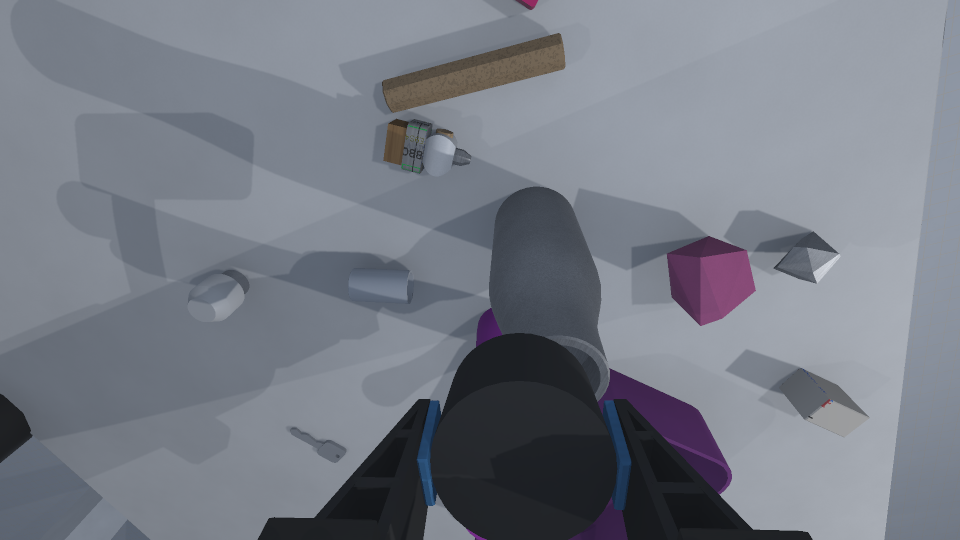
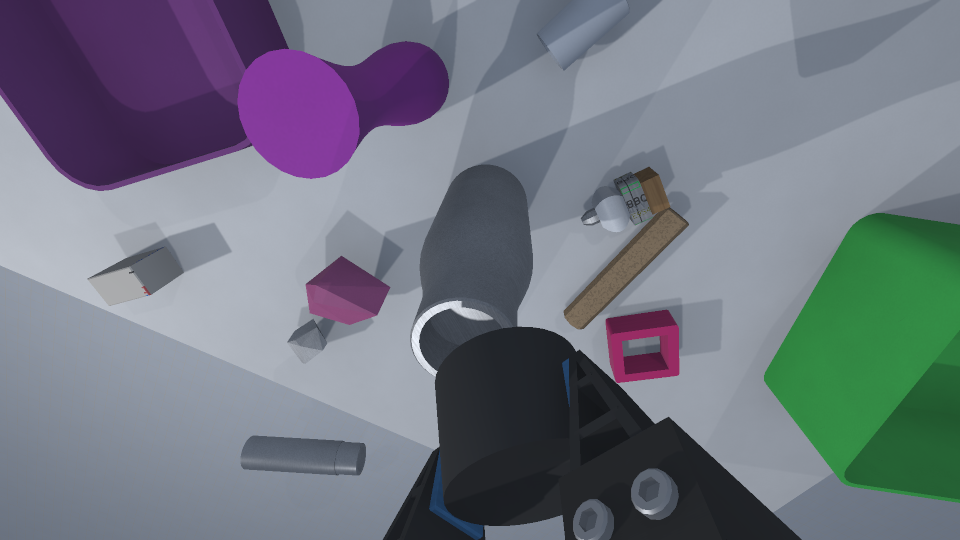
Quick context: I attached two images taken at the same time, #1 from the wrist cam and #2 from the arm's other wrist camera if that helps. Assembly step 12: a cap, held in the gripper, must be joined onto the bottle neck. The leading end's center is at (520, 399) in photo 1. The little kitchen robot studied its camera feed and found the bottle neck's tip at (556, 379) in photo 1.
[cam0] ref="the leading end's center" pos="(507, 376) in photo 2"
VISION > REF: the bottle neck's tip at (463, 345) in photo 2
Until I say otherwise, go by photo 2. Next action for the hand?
Tilt the cap's tail end 13° left and 11° toward the camera, pivoting on its leading end. Shift the cap 12.9 mm left and 3.6 mm away from the camera. Then guide it straight on.

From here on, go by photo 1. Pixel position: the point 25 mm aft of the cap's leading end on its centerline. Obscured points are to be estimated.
(521, 457)

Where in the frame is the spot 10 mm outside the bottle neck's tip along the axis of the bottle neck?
(559, 404)

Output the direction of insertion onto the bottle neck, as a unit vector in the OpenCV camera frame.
[0.07, -0.46, 0.89]

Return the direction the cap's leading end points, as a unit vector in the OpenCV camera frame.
[0.08, -0.19, 0.98]

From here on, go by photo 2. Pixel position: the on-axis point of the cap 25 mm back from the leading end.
(530, 472)

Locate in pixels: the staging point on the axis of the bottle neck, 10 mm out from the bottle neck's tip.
(459, 367)

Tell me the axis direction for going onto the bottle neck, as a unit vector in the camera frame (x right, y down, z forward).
[0.07, -0.46, 0.89]

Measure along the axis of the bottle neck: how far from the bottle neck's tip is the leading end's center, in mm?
15.8 mm

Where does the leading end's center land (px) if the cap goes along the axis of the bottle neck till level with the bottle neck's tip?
(507, 339)

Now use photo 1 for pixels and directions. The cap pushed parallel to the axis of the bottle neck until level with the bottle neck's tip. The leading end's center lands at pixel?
(519, 361)

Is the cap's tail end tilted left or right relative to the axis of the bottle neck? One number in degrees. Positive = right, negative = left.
+1

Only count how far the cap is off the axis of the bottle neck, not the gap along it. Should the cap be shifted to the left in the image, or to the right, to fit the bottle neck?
It should be shifted to the right.
